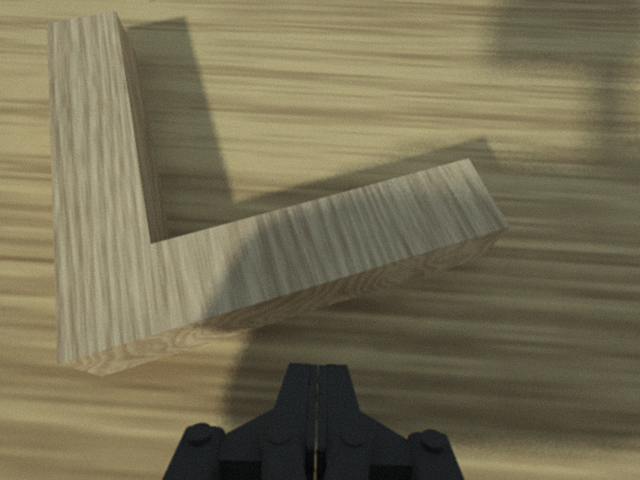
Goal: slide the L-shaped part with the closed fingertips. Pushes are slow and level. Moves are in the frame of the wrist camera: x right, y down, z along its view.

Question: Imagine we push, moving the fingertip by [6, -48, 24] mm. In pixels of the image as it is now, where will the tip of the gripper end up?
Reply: [338, 212]

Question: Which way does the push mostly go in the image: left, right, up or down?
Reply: up

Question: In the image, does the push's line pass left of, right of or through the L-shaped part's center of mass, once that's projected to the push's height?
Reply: Right of it

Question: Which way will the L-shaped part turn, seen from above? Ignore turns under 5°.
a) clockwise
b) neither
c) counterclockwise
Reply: c
